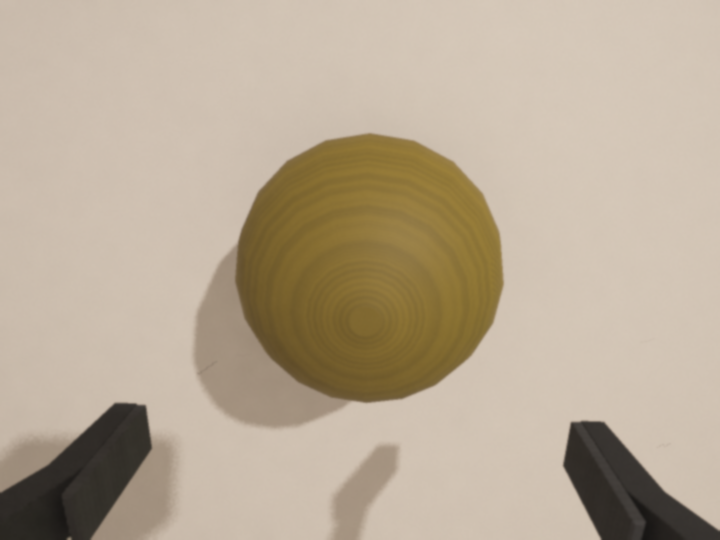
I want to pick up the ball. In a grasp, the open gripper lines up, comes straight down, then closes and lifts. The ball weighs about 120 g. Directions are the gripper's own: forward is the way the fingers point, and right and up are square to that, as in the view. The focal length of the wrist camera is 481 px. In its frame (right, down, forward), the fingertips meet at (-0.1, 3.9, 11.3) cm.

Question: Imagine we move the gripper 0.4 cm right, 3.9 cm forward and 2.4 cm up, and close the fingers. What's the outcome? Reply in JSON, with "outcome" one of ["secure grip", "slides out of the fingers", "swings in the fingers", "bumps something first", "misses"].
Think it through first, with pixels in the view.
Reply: Open fingertips: (212, 278) and (541, 288)
Their height above the table: 2.8 cm
Way in: clear.
The fingers overlap it by 4.4 cm from their tips.
Width at the pads: 7.1 cm
Once gripped, the pads press on it about 10° from head-on.
Weight: about 120 g
Center of mass: (369, 268), 0.7 cm horizontally from the middle of where it's gripped
The pads can hold that.
Answer: {"outcome": "secure grip"}

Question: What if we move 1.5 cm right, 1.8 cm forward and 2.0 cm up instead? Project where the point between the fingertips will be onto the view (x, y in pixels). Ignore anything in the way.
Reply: (418, 328)

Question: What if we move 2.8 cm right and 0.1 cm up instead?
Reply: (473, 435)
